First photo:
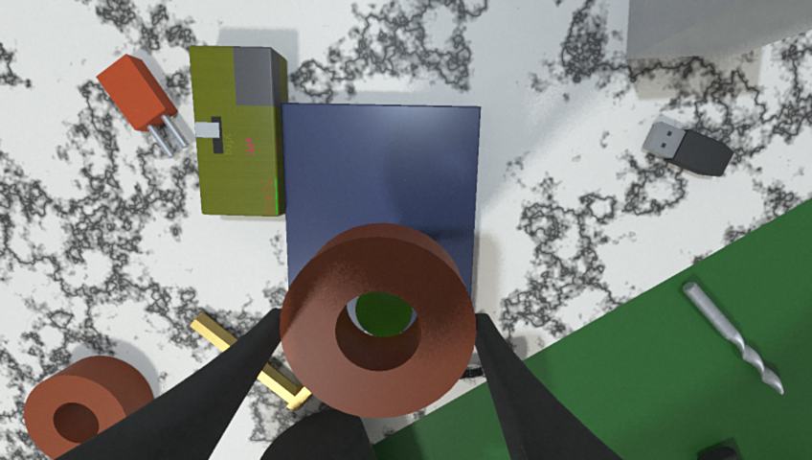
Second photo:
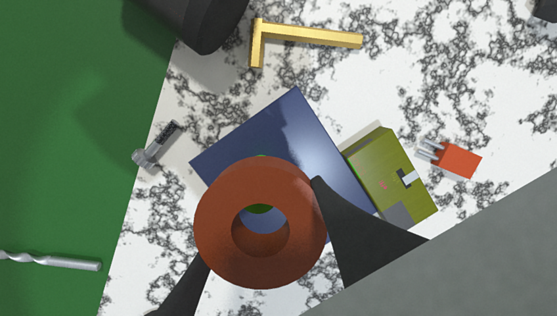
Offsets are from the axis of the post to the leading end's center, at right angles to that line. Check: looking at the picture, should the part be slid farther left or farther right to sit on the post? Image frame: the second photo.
Farther left

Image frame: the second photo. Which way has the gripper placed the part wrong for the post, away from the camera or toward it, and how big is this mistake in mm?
Away from the camera, 4 mm.

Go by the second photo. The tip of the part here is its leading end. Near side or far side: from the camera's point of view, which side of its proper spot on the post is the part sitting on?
Far side

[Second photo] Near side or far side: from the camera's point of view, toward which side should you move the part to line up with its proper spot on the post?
Near side

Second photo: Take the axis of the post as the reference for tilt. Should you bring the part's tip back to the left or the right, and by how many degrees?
The left, 2°
